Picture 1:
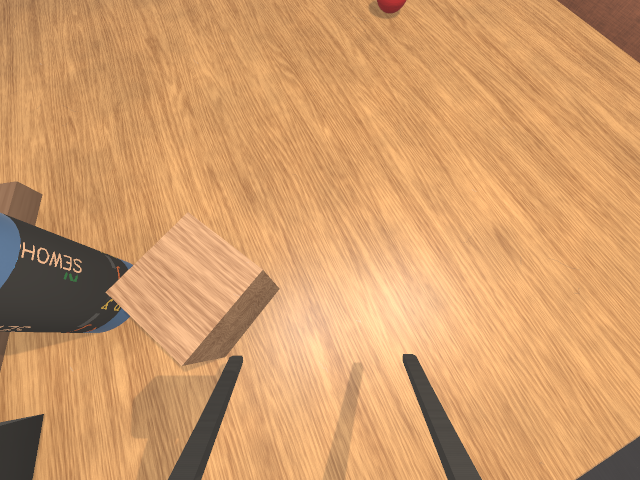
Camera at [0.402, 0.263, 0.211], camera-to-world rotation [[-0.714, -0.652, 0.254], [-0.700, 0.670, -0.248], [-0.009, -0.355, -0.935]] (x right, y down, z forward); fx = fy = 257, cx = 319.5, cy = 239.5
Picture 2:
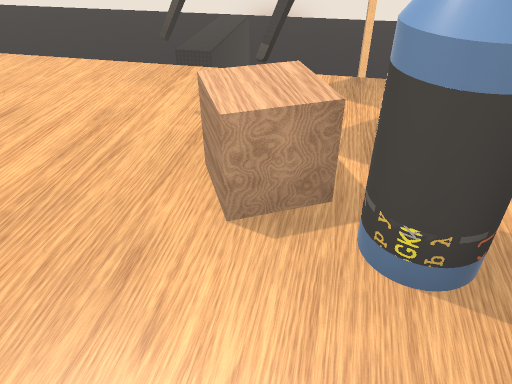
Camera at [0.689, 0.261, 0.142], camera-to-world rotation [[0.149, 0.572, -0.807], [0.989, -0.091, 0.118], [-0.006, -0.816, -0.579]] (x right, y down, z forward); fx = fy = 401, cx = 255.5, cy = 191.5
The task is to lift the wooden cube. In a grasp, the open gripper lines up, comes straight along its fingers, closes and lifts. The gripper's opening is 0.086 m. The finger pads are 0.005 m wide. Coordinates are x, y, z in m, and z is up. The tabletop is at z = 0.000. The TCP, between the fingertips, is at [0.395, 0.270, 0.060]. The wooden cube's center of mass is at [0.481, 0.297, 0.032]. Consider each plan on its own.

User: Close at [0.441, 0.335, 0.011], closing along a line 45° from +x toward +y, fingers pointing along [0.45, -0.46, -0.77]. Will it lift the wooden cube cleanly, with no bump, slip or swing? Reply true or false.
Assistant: false

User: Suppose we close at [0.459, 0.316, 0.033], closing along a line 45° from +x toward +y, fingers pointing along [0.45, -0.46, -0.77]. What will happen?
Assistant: It slips out as the fingers close.
